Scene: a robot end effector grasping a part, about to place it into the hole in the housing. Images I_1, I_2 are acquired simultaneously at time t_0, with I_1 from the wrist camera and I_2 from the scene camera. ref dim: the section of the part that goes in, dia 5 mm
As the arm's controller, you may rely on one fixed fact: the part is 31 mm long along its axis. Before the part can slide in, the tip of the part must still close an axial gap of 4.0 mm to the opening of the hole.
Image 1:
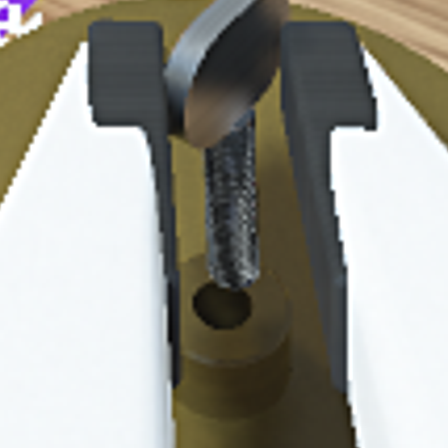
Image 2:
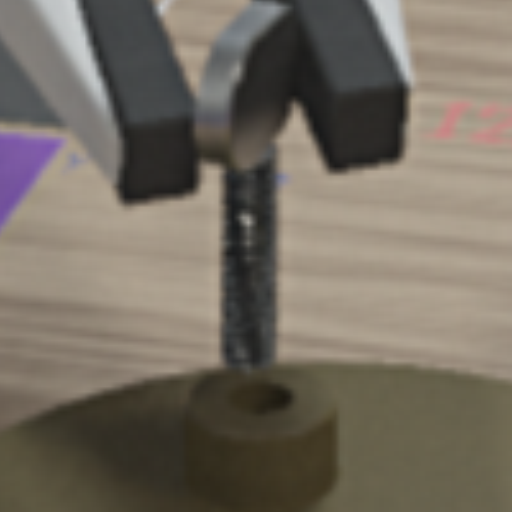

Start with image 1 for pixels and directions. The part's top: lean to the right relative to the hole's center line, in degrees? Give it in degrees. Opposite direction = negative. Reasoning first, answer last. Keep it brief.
Tip at (233, 270)
30 mm back along its center line: (224, 20)
If it were straight, that would be at (230, 23)
The difference has a component of 6.5 px to the left
At about 11.29 px/mm, that's 6.5 / 11.29 = 0.6 mm
Its top leans asin(0.6 / 30) = 1° that way, so its tip points to the right
Final answer: -1
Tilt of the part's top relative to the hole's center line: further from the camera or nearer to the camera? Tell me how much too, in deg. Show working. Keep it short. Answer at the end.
If it were straight, the part would be seen about 42° from end-on
It's seen about 43° from end-on
Its top leans 43 - 42 = 1° further from the camera, so its tip points nearer to the camera
Final answer: 1 degree further
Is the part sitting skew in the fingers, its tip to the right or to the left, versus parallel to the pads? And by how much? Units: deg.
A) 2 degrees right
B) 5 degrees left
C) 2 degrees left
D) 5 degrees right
A
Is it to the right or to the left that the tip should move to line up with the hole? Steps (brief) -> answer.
Tip at (233, 270), hole at (222, 304)
Gap along the axis ≈ 4.0 mm
Pushed straight in, it lands at (233, 300)
Its miss has a component of 11.3 px to the right
Scale that way ≈ 10.45 px/mm
Offset = 11.3 / 10.45 = 1.1 mm
Final answer: left
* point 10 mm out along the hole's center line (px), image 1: (221, 227)
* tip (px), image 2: (248, 359)
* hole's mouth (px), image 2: (260, 397)
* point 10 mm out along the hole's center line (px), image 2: (259, 291)
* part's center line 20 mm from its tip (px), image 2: (250, 144)
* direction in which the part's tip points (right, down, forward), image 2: [-0.01, 0.94, 0.34]
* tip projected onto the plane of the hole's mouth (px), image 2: (249, 402)
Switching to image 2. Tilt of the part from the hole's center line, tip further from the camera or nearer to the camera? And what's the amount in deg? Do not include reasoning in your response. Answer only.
0 degrees
